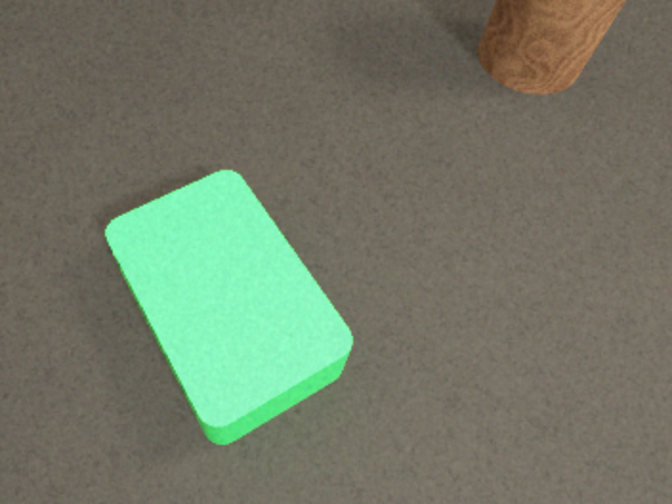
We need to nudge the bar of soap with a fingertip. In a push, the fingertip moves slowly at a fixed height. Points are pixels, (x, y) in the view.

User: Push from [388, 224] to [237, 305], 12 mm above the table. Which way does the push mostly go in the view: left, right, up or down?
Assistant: left

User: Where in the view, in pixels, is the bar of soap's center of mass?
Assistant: [224, 297]

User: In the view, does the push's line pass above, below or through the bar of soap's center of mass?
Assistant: Below it

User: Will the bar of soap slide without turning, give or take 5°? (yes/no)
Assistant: no
